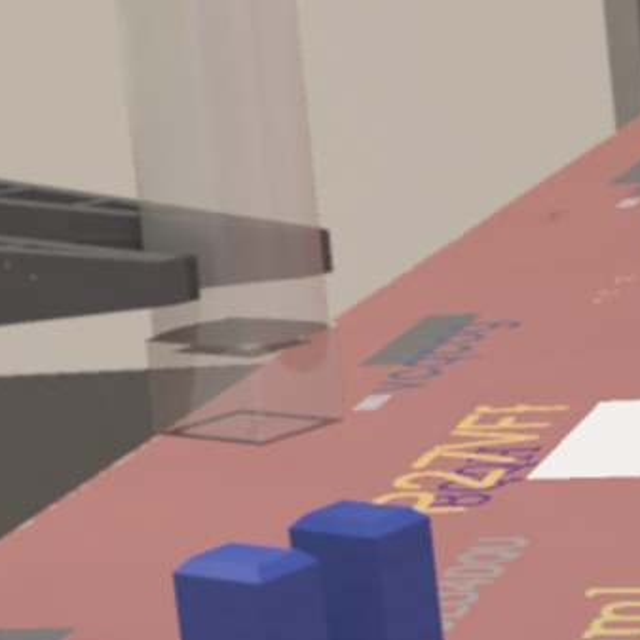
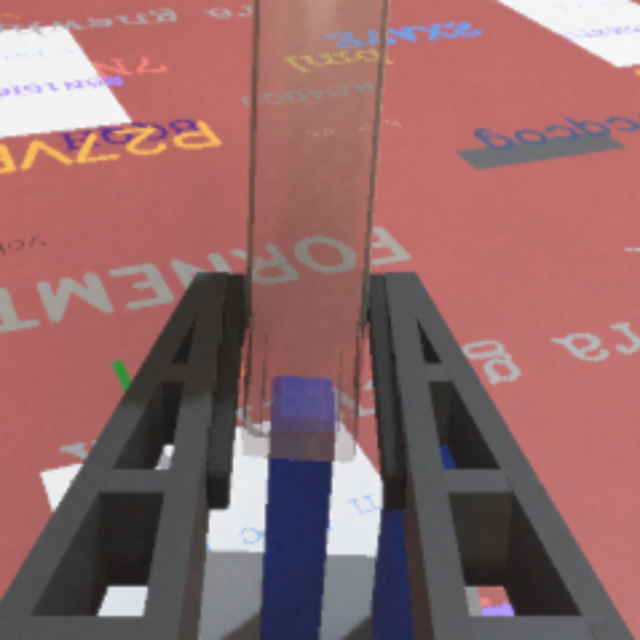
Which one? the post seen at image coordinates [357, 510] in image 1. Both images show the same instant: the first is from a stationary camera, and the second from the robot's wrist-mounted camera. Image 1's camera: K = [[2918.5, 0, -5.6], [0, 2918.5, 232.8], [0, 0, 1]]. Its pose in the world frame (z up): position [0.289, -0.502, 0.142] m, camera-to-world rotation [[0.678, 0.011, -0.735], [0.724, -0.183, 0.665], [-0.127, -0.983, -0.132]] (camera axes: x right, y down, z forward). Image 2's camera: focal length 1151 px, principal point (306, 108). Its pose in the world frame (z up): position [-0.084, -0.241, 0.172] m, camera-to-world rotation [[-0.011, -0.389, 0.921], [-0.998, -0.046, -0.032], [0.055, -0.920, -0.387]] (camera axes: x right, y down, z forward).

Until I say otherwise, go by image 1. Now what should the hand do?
Roll the gripped object 2 deg counterclockwise, as seen from its top. Shift the gripped object 11 mm right and 12 mm toward the camera. Then push it straight on.
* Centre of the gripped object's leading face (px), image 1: (250, 426)
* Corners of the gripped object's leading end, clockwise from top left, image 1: (151, 434), (240, 408), (351, 418), (262, 446)
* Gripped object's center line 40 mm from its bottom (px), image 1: (215, 101)
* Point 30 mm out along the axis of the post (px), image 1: (328, 259)
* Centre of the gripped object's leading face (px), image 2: (300, 417)
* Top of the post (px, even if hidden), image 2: (303, 396)
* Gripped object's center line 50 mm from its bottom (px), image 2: (316, 93)
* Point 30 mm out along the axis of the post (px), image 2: (314, 231)
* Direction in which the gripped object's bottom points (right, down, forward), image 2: [-0.04, 0.92, 0.39]
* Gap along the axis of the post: 9 mm
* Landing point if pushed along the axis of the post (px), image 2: (297, 466)
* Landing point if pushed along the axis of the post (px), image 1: (259, 496)
